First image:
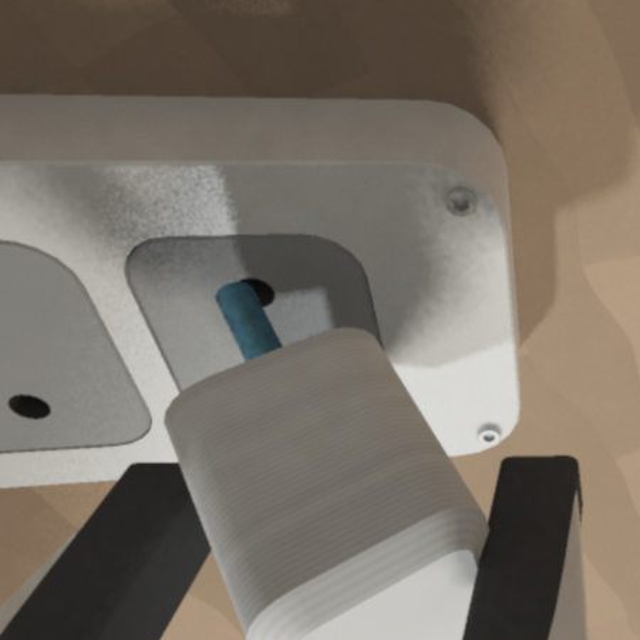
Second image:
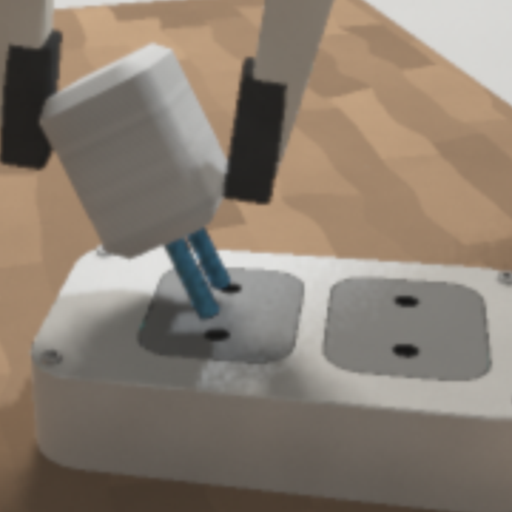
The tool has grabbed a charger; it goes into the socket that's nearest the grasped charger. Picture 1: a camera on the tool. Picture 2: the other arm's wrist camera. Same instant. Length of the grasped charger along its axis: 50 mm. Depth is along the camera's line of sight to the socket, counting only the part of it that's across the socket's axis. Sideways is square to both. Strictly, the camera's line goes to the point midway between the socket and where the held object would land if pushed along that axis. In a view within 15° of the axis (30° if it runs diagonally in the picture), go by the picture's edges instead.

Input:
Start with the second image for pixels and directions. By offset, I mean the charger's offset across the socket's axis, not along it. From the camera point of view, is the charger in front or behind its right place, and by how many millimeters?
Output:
In front, 4.9 mm

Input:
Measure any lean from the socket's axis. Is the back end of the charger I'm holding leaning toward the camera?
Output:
No.

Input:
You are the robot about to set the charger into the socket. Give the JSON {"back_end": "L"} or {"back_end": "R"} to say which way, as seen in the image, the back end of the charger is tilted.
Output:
{"back_end": "L"}

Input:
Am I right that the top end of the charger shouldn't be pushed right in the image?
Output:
No

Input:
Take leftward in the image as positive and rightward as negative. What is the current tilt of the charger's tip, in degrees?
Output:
-26°

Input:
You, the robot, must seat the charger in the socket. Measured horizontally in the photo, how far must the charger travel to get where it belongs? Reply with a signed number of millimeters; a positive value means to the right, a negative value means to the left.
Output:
+1.3 mm

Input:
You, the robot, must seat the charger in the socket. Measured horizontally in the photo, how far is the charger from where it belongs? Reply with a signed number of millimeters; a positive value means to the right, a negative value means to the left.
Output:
-1.3 mm

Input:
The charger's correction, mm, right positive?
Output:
1.3 mm
